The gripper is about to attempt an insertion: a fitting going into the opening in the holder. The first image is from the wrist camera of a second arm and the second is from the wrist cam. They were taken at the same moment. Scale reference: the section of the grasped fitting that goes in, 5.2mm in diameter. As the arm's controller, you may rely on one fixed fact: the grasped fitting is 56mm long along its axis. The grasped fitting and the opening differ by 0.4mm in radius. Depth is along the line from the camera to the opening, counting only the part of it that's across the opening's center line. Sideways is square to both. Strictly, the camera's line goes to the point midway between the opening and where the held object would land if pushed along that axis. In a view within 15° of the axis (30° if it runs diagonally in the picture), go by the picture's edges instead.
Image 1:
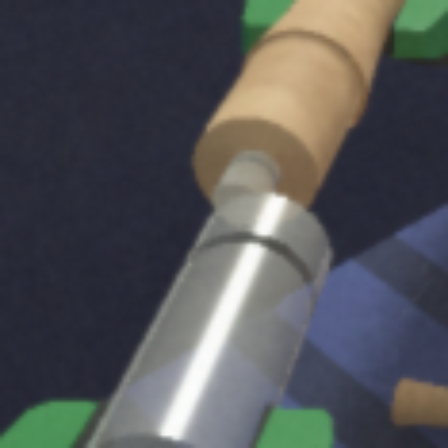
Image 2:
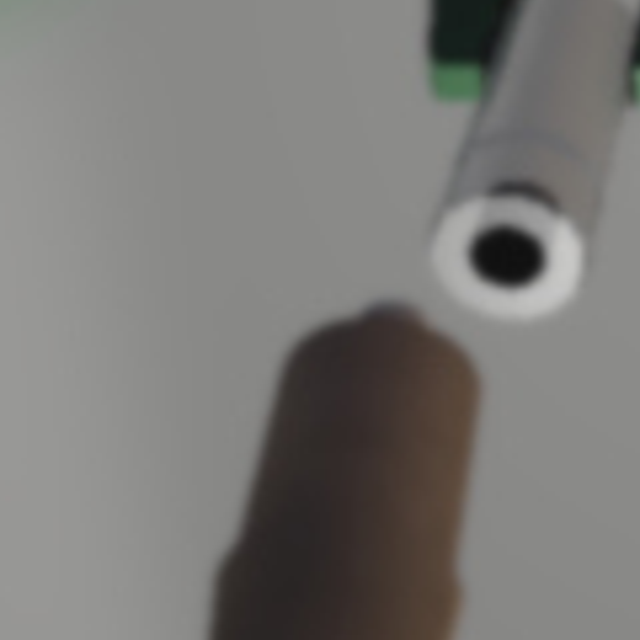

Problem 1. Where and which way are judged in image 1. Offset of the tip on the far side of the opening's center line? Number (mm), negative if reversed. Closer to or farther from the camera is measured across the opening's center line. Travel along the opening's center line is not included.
4
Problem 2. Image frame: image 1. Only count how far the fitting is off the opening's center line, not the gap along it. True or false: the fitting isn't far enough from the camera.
False
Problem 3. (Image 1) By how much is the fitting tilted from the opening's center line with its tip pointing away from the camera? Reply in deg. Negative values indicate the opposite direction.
7
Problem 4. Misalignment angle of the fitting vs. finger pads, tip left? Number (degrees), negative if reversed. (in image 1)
5
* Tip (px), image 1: (237, 204)
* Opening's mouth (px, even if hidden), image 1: (267, 248)
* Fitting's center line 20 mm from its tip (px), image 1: (298, 97)
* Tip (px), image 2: (393, 327)
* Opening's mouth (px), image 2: (507, 257)
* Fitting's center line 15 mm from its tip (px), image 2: (359, 496)
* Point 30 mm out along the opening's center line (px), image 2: (418, 558)
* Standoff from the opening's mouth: 11 mm
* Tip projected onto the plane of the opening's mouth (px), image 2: (427, 234)
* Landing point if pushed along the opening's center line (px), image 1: (206, 265)
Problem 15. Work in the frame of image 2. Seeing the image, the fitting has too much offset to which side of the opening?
The left
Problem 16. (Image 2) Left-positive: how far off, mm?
6 mm
